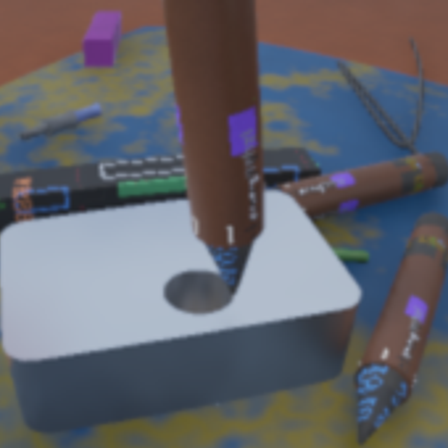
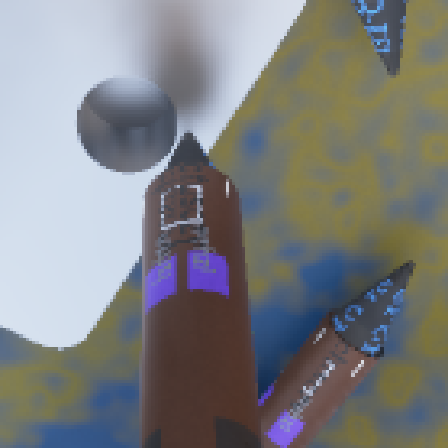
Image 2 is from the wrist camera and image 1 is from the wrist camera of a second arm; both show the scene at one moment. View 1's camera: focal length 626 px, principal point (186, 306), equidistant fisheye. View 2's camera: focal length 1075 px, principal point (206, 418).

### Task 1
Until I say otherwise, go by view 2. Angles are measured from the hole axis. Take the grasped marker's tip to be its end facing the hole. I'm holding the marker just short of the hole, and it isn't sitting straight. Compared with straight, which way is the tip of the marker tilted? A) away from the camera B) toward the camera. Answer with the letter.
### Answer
B
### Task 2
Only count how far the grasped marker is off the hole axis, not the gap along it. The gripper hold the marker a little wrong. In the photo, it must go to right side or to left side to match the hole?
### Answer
Left side
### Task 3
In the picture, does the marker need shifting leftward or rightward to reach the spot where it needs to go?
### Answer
It needs shifting leftward.
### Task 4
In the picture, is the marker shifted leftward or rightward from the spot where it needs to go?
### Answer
It's shifted rightward.
